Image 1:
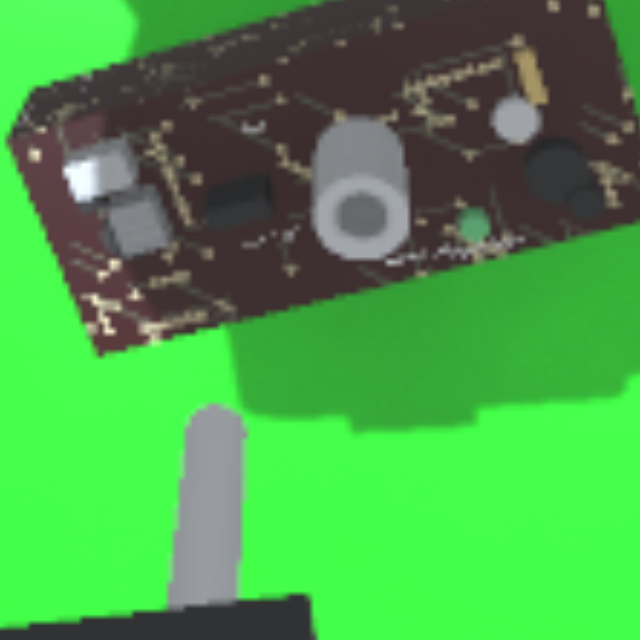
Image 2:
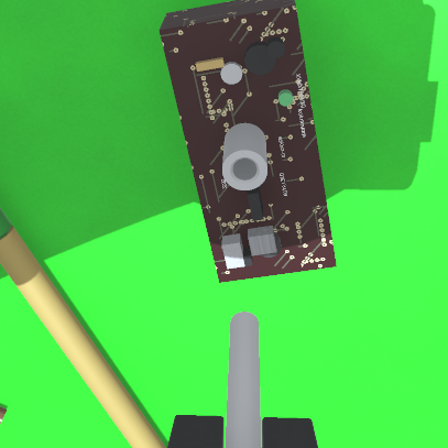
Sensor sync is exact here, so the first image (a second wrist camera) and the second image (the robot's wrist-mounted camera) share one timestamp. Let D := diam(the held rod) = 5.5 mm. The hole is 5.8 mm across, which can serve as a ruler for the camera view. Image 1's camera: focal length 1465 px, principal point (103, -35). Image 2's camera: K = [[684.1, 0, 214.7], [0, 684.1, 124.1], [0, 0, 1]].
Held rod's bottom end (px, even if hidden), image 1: (216, 425)
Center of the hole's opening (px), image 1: (361, 218)
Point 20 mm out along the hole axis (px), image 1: (365, 314)
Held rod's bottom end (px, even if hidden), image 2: (244, 320)
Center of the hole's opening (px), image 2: (244, 170)
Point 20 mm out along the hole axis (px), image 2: (244, 214)
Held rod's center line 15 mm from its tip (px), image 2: (243, 376)
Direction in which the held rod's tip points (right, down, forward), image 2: [0.05, -0.38, 0.93]
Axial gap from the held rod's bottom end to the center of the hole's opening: 36.5 mm
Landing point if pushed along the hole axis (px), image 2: (245, 221)
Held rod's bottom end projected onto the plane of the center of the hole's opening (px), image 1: (240, 231)
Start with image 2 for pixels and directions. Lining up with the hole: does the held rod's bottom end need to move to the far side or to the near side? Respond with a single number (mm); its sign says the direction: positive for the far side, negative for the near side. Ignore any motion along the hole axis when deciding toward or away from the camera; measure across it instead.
-13.9
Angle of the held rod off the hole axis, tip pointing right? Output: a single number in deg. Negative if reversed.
0
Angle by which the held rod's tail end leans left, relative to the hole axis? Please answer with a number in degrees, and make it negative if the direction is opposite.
0
